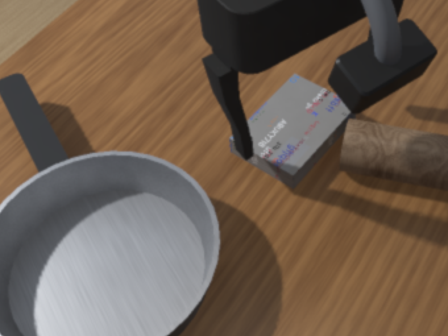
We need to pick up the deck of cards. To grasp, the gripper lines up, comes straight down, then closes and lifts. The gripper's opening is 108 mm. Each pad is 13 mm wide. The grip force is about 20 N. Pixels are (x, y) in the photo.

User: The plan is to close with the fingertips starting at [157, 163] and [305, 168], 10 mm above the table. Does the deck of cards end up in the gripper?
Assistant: No.
